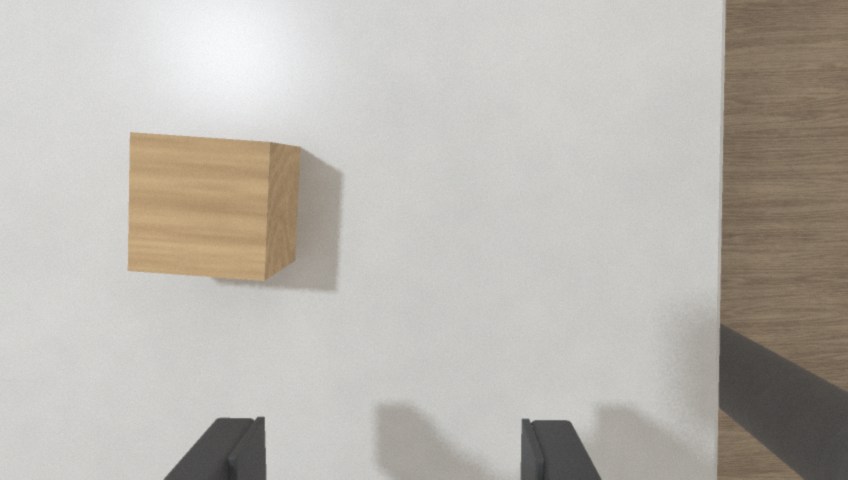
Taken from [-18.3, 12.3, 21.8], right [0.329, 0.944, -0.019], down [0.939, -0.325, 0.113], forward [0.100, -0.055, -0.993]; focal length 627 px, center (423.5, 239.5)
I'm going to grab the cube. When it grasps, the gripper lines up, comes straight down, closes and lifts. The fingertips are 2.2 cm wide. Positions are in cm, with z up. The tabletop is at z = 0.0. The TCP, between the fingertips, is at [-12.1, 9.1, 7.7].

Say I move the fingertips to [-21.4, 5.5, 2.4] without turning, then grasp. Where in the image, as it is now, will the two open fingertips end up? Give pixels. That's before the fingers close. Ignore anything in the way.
[98, 146] and [292, 146]

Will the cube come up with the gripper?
Yes.

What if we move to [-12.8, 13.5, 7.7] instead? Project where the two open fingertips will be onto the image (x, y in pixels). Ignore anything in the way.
[432, 379] and [693, 380]

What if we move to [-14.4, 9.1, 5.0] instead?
[264, 343] and [481, 344]

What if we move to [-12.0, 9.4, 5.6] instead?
[299, 426] and [523, 428]

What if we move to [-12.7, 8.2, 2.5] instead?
[277, 379] and [465, 380]
